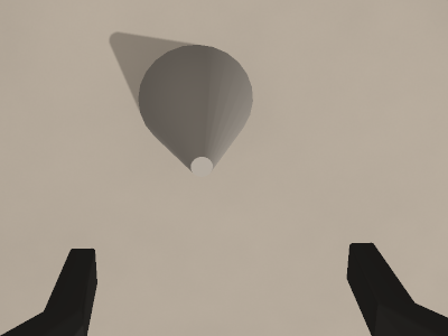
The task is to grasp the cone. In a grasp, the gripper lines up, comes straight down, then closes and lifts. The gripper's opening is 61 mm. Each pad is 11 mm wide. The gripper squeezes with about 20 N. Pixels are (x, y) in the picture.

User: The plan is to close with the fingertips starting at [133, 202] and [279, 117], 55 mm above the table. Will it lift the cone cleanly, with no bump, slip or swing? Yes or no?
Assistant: Yes
